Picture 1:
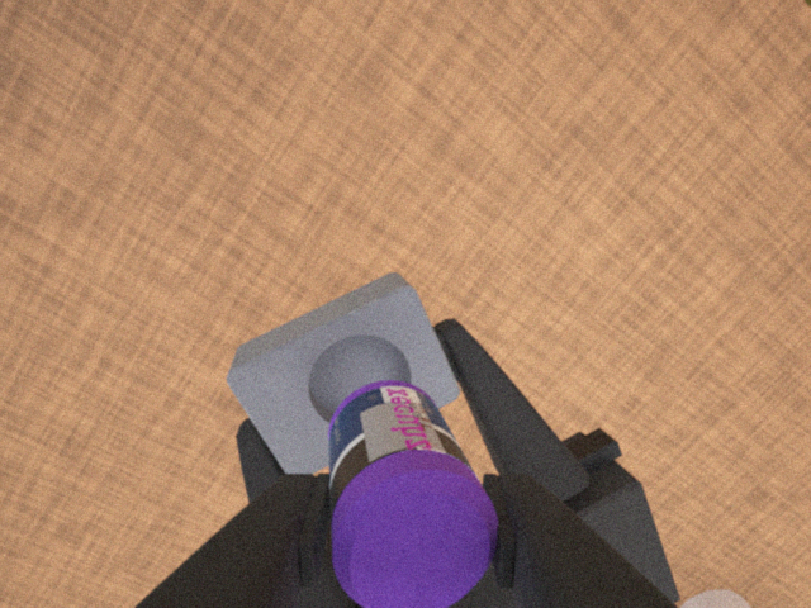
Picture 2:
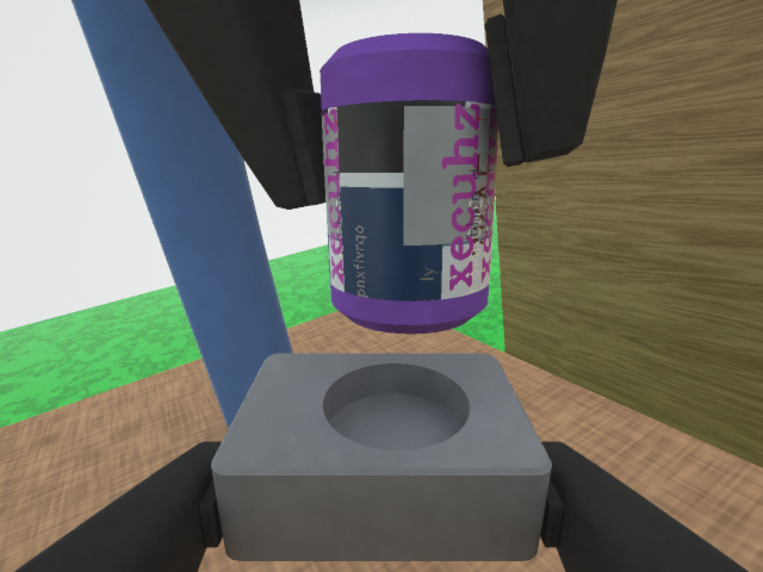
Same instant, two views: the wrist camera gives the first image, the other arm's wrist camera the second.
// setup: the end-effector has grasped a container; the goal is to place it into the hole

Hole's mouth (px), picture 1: (361, 384)
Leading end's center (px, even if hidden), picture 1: (385, 429)
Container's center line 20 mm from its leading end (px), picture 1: (402, 491)
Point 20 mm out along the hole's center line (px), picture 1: (374, 429)
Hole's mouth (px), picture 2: (395, 400)
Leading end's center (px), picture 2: (408, 309)
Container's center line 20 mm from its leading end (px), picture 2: (409, 167)
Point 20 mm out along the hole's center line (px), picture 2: (397, 286)
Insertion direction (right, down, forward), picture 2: [0.00, 0.94, 0.33]
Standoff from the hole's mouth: 17.3 mm
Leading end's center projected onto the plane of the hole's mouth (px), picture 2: (406, 410)
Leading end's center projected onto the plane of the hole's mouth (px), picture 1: (372, 390)

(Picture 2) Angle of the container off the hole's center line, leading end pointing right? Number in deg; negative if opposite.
1

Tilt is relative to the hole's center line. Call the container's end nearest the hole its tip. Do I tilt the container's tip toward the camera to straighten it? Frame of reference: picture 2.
No.

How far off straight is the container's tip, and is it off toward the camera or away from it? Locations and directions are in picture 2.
3°, toward the camera

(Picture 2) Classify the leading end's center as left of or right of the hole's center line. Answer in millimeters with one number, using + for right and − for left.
1.7

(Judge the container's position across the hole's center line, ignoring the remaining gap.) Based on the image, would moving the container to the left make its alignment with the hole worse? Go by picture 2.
No

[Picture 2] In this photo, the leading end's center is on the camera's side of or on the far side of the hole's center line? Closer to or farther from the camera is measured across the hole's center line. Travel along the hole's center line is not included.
Camera's side

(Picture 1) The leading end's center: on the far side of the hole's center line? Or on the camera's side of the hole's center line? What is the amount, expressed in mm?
2.5 mm to the far side
